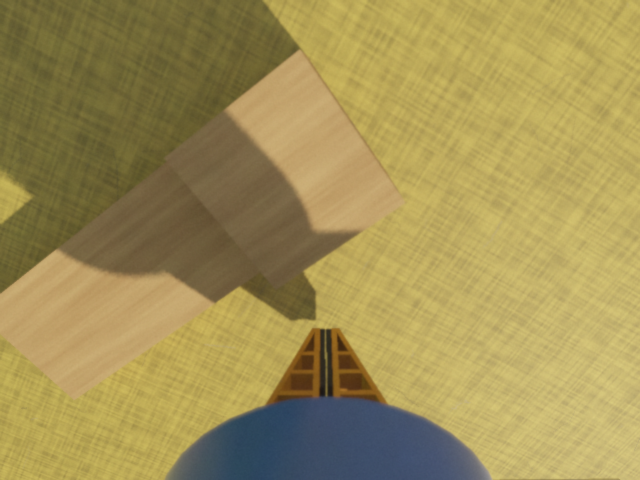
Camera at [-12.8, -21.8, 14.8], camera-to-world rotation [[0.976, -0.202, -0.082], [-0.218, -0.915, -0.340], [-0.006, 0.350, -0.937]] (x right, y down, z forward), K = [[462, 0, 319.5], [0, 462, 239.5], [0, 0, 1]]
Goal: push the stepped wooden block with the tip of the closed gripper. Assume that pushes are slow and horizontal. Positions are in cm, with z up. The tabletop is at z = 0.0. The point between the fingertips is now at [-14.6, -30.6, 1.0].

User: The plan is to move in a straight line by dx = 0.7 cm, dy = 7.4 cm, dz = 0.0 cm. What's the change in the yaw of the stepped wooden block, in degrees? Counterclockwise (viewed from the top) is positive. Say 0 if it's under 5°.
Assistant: 34

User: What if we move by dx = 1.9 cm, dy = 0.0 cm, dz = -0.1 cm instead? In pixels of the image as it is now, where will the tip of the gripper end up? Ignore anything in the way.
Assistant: [379, 331]

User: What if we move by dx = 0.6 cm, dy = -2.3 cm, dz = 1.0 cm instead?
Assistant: [357, 411]

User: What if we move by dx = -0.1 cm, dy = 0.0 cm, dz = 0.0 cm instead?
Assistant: [324, 343]

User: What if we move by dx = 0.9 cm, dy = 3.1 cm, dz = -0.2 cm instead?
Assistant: [331, 255]
